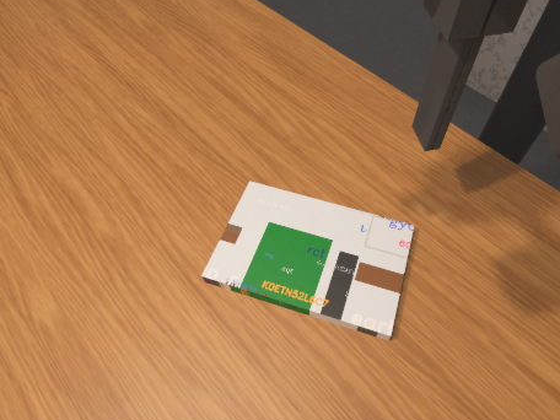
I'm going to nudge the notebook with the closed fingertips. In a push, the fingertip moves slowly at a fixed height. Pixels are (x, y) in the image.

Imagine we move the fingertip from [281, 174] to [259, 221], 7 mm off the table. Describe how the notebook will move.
It slides, and turns counterclockwise by about 20° (seen from above).
